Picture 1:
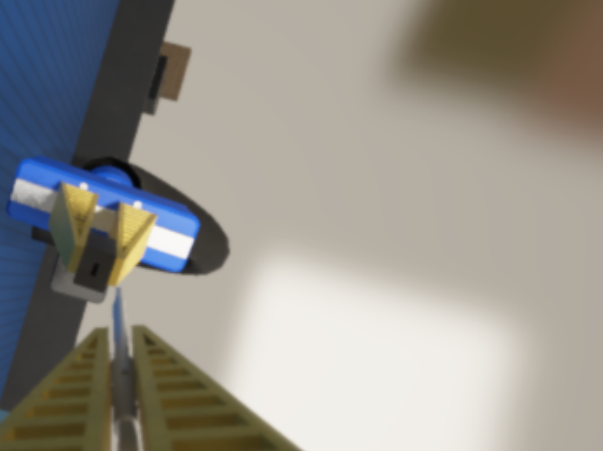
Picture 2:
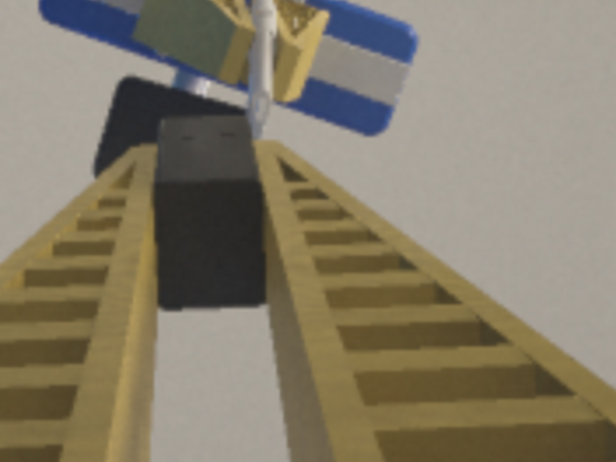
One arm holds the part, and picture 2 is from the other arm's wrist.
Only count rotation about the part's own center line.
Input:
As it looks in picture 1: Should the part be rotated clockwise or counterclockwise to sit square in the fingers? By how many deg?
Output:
Counterclockwise, 9°
